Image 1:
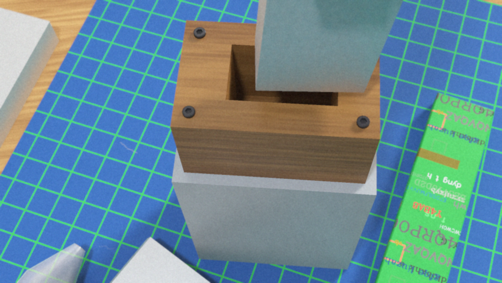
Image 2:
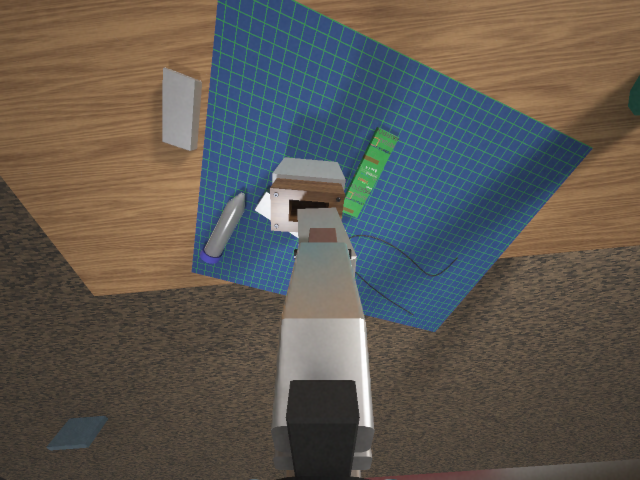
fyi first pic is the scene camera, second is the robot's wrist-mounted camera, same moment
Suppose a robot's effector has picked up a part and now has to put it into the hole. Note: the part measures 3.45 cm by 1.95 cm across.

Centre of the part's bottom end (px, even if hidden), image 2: (316, 217)
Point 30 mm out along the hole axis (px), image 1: (285, 20)
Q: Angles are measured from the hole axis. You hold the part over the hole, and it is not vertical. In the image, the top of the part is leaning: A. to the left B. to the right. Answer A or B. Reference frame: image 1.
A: B
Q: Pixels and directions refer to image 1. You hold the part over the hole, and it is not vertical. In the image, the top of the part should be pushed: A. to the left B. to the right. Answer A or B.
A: A
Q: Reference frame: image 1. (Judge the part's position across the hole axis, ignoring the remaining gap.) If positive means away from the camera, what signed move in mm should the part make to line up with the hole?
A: +2 mm
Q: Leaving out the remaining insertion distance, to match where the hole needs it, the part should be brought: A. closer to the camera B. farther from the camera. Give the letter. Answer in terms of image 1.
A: B
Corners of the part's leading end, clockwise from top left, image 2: (298, 209), (334, 208), (333, 225), (299, 226)
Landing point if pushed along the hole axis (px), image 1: (306, 80)
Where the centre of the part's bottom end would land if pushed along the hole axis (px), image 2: (316, 214)
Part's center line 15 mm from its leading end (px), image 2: (318, 224)
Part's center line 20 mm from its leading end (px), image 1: (317, 31)
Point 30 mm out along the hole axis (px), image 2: (307, 225)
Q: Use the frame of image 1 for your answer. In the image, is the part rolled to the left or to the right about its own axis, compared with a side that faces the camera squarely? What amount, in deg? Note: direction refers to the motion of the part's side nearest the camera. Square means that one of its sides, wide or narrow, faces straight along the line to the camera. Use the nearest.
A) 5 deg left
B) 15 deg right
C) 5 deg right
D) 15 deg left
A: B
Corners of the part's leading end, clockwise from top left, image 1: (258, 43), (355, 46), (359, 91), (259, 89)
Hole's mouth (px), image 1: (283, 74)
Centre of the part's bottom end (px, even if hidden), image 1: (308, 67)
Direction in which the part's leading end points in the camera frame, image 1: [-0.05, 0.43, 0.90]
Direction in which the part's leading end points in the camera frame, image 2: [-0.11, -0.50, 0.86]
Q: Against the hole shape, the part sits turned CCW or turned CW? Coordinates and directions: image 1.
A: CCW
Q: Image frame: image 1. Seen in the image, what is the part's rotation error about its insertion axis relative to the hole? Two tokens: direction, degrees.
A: anticlockwise 5
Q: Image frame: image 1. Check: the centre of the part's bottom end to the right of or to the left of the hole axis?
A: Right
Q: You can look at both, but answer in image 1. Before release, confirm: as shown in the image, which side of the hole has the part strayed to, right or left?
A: Right
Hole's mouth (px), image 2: (308, 212)
